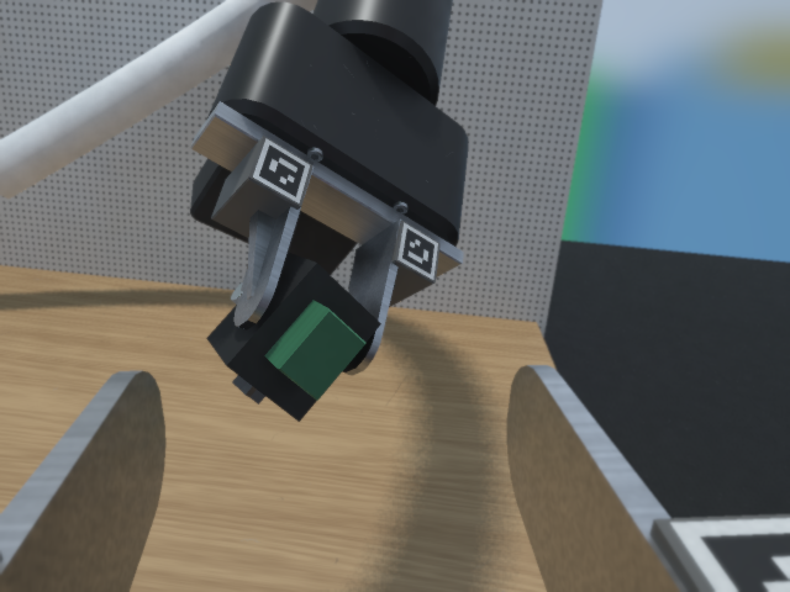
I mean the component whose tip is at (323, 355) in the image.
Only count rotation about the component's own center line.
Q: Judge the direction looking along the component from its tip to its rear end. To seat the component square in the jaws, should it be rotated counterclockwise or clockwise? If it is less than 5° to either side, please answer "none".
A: Counterclockwise
